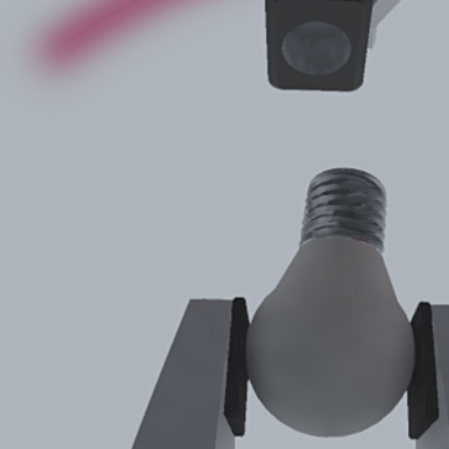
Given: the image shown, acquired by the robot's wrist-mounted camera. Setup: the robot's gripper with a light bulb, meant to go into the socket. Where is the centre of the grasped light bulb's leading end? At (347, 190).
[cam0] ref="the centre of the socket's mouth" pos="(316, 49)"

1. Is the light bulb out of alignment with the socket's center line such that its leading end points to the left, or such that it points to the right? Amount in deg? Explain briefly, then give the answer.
Leading end at (347, 190)
30 mm back along its center line: (329, 355)
If it were straight, that would be at (351, 355)
The difference has a component of 21.3 px to the left
At about 6.86 px/mm, that's 21.3 / 6.86 = 3.1 mm
Its back end leans asin(3.1 / 30) = 6° that way, so its leading end points to the right
Answer: right, 6 degrees

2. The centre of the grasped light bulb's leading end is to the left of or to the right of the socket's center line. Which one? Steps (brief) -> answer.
Leading end at (347, 190), socket at (316, 49)
Gap along the axis ≈ 39.8 mm
Pushed straight in, it lands at (342, 49)
Its miss has a component of 25.6 px to the right
Scale that way ≈ 4.57 px/mm
Offset = 25.6 / 4.57 = 5.6 mm
Answer: right
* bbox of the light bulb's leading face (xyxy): [309, 165, 386, 213]
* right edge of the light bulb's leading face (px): (386, 194)
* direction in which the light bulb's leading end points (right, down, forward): [0.13, -0.86, 0.49]
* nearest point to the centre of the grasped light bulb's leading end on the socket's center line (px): (315, 190)
